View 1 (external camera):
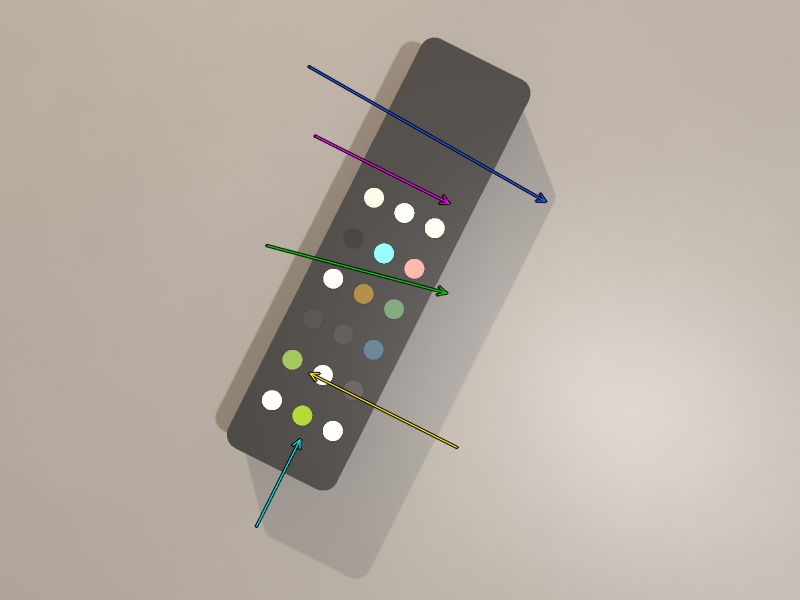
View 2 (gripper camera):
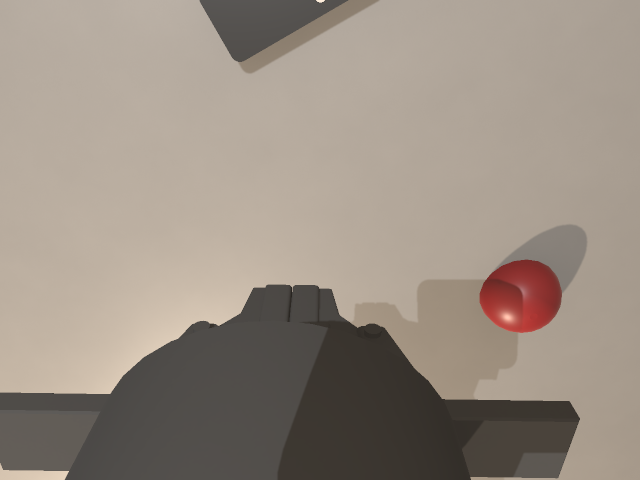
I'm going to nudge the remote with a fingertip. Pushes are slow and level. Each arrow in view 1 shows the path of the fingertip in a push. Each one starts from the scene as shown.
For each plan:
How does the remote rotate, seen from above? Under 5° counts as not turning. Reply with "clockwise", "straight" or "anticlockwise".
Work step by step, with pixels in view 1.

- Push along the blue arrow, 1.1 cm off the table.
Center of mass: [379, 265]
Path: [309, 66] to [545, 201]
Looking along the push, its line passes 5.0 cm left of the center of mass.
Pushing on the left turns it clockwise.
Answer: clockwise

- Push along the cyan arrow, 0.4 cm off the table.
Center of mass: [379, 265]
Path: [256, 526] to [299, 439]
Looking along the push, its line passes 0.3 cm right of the center of mass.
That leaves almost no lever to turn it.
Answer: straight
